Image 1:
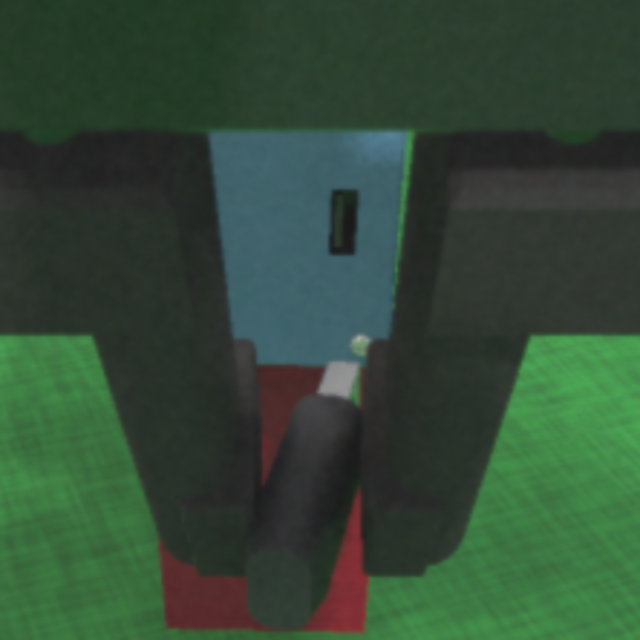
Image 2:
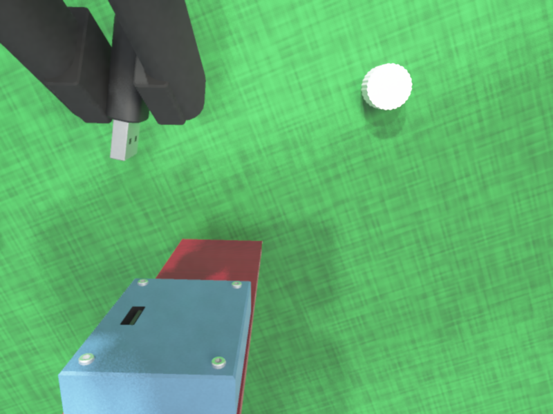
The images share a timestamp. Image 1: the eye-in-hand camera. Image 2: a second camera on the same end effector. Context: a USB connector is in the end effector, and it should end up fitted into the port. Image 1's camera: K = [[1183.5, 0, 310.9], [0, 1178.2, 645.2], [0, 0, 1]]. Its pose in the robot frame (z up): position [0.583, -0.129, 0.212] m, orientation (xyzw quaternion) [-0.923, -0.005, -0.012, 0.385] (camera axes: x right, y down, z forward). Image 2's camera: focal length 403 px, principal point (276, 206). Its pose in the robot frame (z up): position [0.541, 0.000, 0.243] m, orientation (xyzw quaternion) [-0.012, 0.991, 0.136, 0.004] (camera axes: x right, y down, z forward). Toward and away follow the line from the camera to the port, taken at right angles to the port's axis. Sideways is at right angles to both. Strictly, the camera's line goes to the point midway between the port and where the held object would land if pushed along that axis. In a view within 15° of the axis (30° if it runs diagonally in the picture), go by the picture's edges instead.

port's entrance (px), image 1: (343, 223)
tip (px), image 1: (343, 398)
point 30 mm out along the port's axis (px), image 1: (347, 306)
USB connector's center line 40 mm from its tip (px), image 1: (287, 563)
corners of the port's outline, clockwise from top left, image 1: (331, 189), (359, 189), (355, 256), (328, 255)
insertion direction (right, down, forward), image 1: [0.00, -0.70, 0.71]
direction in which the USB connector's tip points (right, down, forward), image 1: [0.19, -0.66, 0.73]
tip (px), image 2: (123, 156)
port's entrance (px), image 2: (133, 315)
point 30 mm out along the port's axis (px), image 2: (126, 235)
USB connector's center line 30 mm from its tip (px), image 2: (134, 57)
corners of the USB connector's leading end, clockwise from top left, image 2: (109, 158), (123, 151), (137, 154), (124, 161)
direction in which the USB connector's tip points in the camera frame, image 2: [-0.21, 0.93, 0.30]
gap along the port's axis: 56.3 mm
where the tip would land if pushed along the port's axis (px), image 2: (136, 314)
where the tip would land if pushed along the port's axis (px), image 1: (337, 225)
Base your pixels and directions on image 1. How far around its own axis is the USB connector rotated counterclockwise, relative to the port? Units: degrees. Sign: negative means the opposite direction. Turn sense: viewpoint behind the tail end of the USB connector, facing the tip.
2
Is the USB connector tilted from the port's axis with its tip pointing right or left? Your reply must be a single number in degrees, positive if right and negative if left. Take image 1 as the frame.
11
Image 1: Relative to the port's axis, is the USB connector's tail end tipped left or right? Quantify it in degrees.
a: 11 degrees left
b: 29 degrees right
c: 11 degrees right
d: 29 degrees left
a
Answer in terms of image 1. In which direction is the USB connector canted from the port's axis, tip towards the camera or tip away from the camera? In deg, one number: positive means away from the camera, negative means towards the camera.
3
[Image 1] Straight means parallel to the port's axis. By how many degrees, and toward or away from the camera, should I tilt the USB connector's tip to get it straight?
3 degrees, toward the camera.
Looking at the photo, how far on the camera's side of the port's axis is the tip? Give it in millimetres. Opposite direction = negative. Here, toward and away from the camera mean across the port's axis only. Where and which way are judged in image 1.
-0.4
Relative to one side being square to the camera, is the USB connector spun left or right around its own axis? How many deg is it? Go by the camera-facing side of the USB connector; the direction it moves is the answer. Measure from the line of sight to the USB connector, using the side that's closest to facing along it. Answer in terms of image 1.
left, 15 degrees
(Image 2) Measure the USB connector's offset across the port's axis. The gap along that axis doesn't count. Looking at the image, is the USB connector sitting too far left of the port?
No
